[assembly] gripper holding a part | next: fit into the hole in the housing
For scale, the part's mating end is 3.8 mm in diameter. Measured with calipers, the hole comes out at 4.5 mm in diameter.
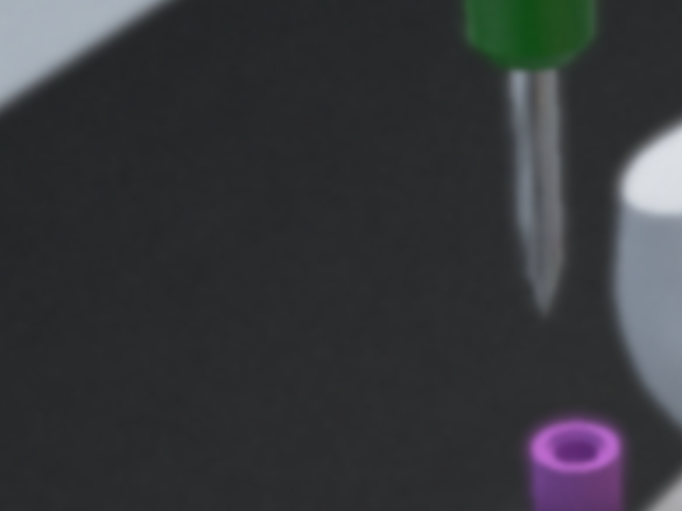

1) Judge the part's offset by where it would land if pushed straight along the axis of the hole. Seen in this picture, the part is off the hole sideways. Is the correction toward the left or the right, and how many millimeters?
Toward the right, 3 mm
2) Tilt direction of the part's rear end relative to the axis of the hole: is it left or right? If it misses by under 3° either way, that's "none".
none
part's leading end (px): (543, 316)
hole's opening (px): (575, 446)
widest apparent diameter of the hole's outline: 46 px
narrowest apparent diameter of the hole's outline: 26 px
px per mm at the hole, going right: 10.3
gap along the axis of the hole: 14 mm
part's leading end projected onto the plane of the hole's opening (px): (549, 444)
